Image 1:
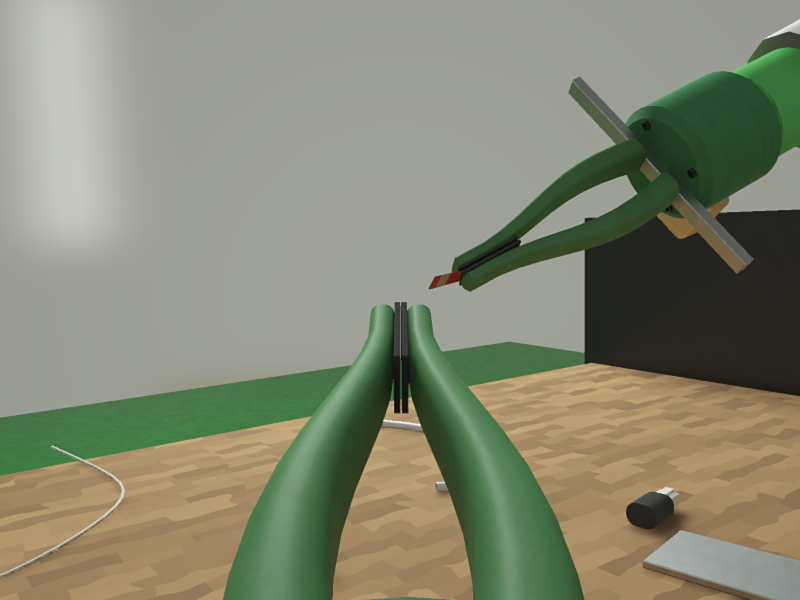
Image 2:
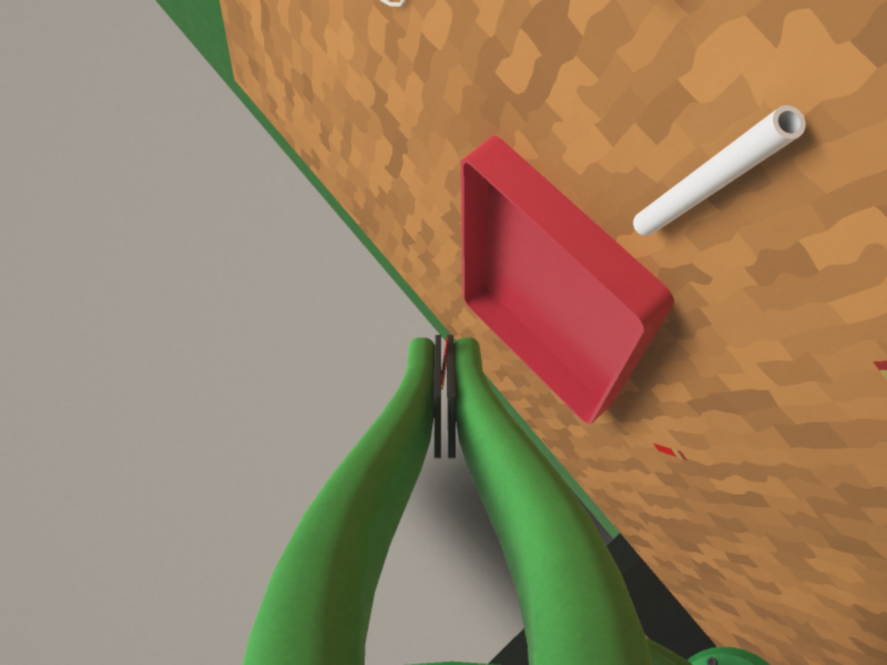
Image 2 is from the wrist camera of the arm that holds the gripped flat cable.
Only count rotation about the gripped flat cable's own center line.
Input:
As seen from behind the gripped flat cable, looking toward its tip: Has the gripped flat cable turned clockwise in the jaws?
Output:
yes
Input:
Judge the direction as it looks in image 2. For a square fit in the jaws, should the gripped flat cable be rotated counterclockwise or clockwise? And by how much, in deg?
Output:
8° counterclockwise
